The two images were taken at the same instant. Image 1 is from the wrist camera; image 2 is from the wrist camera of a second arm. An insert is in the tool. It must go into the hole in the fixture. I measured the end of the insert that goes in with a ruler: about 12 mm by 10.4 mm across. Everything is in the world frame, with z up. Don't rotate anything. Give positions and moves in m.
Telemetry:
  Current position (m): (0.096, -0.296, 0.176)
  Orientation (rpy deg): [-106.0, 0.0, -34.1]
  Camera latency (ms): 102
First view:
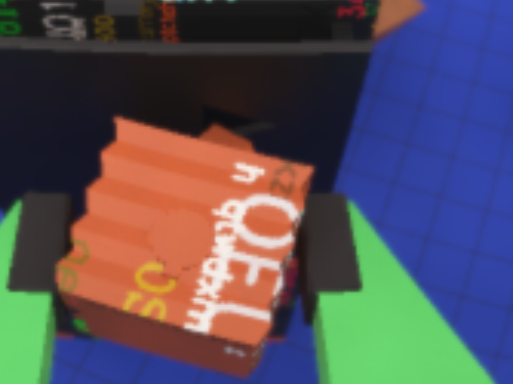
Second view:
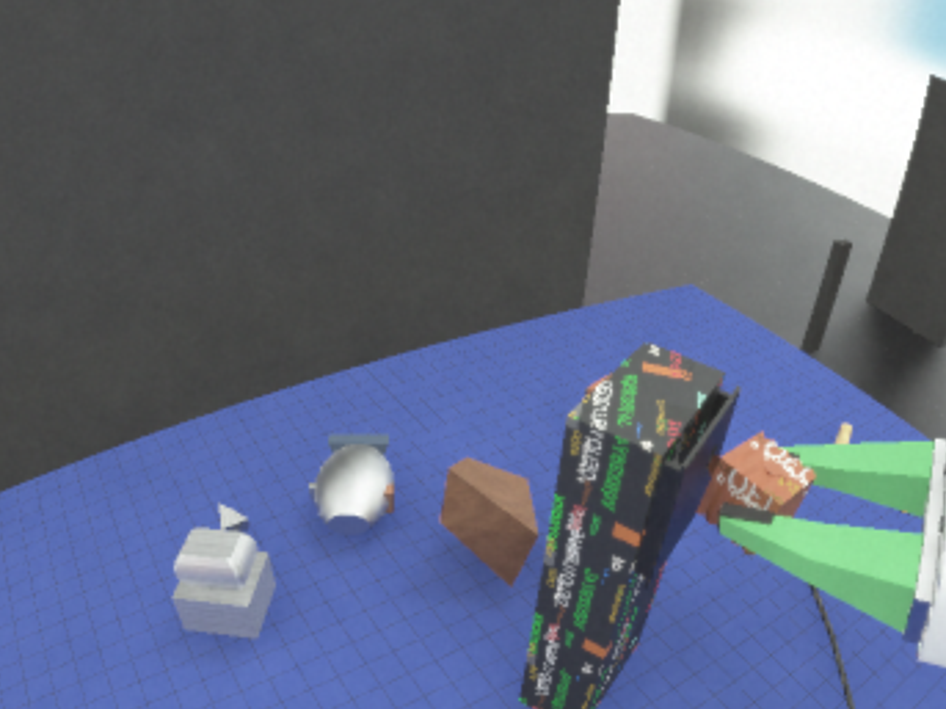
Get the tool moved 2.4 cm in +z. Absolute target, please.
(0.096, -0.296, 0.200)
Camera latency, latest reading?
102 ms
